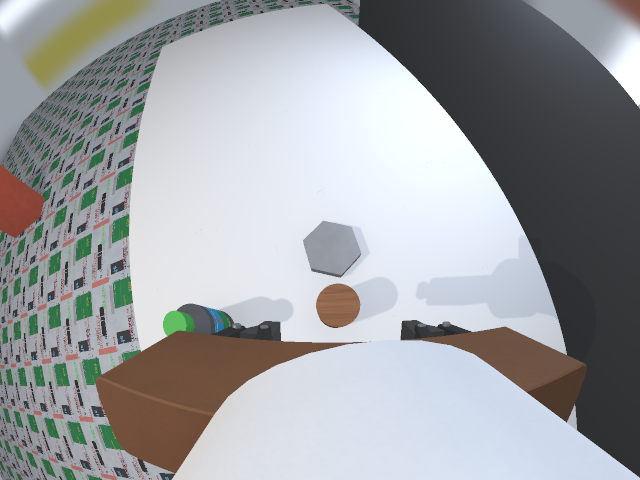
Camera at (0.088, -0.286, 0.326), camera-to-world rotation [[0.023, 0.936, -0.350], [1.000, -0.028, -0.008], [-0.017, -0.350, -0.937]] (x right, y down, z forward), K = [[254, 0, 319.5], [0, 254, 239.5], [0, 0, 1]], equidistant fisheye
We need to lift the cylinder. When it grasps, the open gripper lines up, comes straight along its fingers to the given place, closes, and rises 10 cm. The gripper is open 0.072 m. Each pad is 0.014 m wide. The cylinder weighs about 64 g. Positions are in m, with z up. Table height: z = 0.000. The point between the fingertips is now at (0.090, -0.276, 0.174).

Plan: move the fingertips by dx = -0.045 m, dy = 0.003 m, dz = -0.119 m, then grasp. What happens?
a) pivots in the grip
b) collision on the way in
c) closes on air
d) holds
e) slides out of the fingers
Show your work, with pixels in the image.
Open fingertips: (302, 290) and (369, 290)
Their height above the table: 0.056 m
Way in: clear.
The fingers overlap it by 0.015 m from their tips.
Width at the pads: 0.043 m
Once gripped, the pads press on it about 10° from head-on.
Weight: about 64 g
Center of mass: (336, 308)
The pads can hold that.
Answer: d
